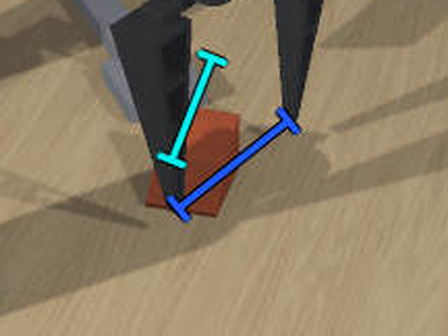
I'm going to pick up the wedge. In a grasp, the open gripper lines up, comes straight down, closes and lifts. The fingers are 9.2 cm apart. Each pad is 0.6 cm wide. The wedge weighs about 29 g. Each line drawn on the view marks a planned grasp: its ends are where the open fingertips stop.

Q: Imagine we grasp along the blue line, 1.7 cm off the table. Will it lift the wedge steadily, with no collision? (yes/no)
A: no
